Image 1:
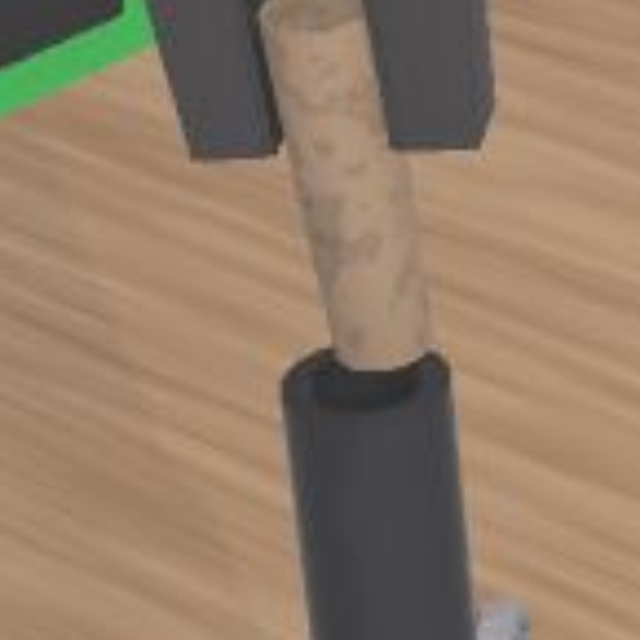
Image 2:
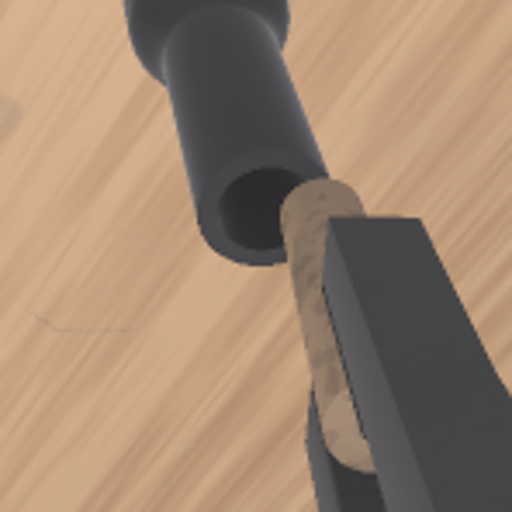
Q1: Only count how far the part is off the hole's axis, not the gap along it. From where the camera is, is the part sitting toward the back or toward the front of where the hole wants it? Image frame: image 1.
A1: back
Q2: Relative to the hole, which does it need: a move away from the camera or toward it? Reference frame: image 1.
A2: toward
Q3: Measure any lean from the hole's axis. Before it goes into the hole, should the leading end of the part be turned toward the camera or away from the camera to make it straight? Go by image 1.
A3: toward
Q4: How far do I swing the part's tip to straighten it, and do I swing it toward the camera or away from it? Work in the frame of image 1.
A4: 2.4°, toward the camera
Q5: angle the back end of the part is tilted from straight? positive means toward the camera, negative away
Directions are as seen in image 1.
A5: +2.4°
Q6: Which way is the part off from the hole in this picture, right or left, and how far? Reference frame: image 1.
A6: Right, 2.3 mm
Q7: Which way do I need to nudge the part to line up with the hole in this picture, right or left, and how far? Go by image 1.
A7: Left, 2.3 mm
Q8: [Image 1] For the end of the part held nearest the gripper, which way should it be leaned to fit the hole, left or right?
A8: right
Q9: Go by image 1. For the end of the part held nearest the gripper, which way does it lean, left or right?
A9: left
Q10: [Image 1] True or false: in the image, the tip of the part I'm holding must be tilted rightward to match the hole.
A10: False
